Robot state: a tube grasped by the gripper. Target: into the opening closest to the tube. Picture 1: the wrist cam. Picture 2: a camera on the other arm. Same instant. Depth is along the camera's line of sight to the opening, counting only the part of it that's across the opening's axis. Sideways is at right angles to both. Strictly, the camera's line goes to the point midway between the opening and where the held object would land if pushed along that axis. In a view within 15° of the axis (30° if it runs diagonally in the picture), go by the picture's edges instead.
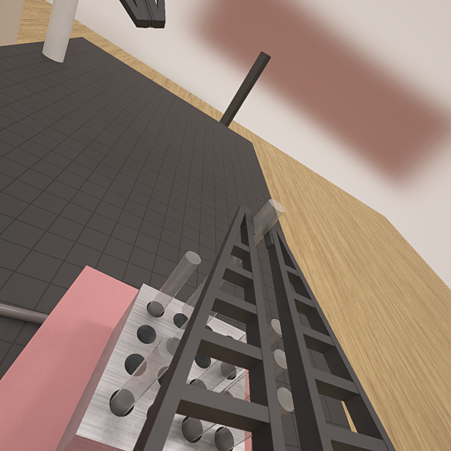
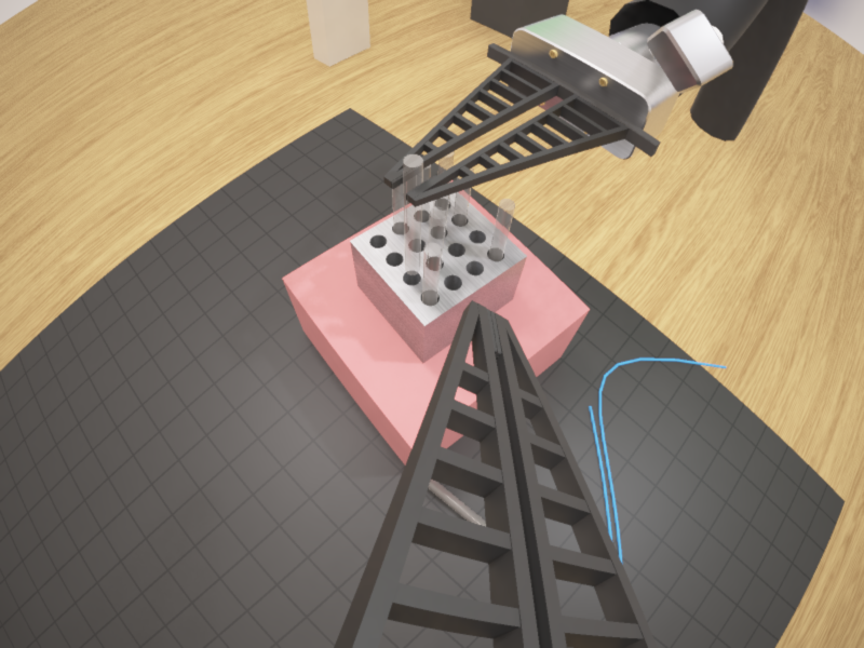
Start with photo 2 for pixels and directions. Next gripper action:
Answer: It's lined up and straight, so slide it straight in.
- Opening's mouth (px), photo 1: [181, 321]
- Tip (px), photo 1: [188, 311]
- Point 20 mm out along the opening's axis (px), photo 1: [199, 300]
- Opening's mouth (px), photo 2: [411, 278]
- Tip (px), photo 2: [412, 269]
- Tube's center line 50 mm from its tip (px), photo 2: [412, 206]
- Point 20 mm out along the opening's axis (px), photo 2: [411, 256]
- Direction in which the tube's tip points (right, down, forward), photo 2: [-0.03, 0.48, 0.88]
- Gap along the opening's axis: 9 mm
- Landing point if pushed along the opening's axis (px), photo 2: [412, 278]
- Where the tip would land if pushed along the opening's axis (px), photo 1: [180, 320]
